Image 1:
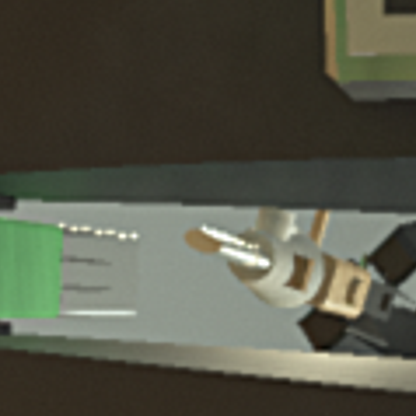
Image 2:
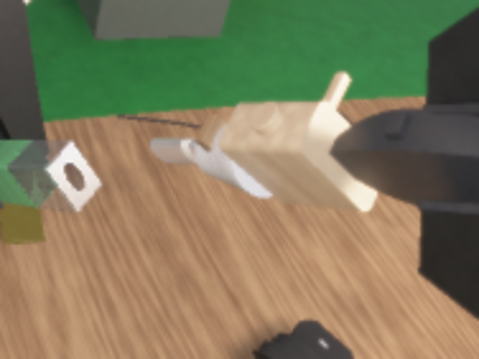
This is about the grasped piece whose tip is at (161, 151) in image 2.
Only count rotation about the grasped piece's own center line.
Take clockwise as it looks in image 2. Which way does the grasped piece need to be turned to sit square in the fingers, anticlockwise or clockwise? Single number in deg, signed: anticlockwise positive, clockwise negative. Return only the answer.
31
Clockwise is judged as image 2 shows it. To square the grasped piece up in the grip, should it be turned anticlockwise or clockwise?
anticlockwise
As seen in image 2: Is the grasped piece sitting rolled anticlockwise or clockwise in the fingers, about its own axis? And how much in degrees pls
clockwise, 31°
